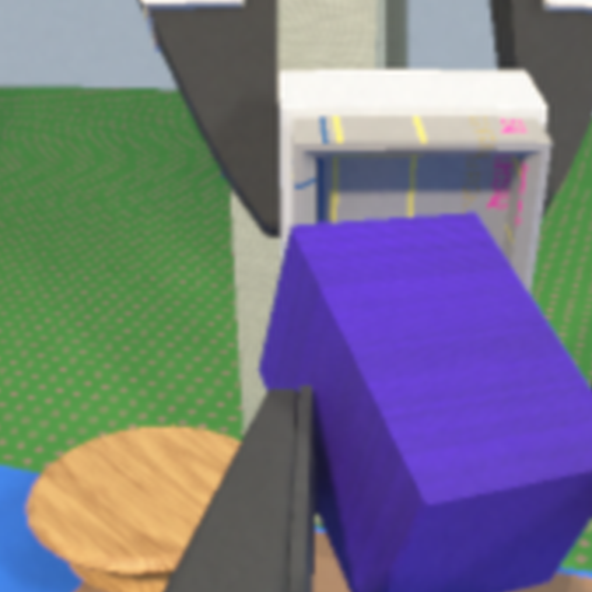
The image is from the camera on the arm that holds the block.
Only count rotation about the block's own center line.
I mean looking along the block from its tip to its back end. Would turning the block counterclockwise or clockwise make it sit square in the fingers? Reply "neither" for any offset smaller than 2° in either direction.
Clockwise
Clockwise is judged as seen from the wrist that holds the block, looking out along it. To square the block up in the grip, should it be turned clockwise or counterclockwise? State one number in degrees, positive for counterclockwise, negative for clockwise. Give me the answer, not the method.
14.2
